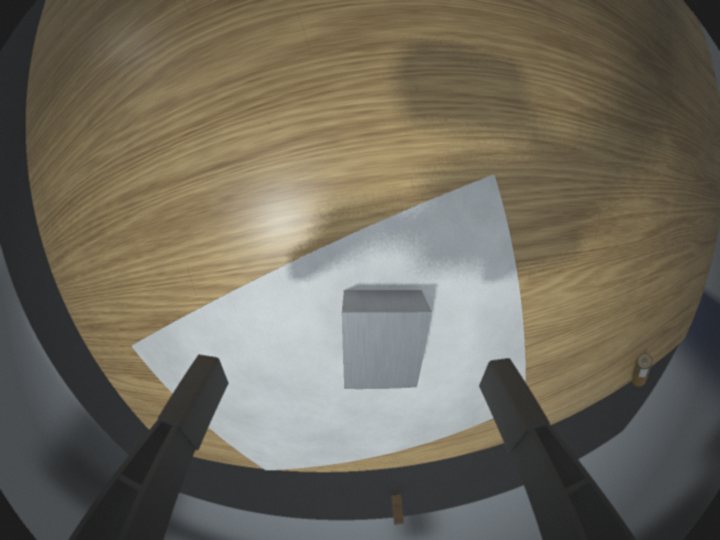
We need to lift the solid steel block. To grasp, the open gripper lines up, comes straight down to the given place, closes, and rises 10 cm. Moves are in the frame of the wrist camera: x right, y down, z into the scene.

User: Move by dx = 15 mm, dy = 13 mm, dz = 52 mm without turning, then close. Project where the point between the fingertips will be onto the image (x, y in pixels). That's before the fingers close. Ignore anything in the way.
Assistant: (384, 363)

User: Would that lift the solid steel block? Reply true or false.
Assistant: false

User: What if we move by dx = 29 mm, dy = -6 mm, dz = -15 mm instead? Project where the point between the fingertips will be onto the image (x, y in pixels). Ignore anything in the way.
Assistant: (453, 378)

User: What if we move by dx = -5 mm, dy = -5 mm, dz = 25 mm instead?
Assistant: (343, 347)

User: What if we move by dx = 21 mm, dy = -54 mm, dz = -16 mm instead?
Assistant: (430, 205)

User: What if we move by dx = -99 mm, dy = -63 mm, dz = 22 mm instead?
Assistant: (160, 218)
